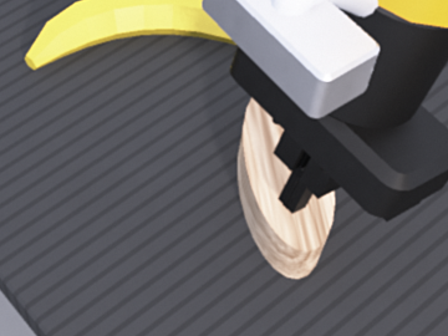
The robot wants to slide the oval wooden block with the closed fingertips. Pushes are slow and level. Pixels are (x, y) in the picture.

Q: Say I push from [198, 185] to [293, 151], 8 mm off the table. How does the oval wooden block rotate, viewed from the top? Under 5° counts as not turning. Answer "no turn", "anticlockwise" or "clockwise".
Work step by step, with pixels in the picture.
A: In the picture, it goes mostly right.
The center of mass is at [283, 178]. Projected to the push's height, it's at [281, 185].
The push's line passes above the center of mass.
Pushing right, above the center of mass, turns it clockwise.
Answer: clockwise
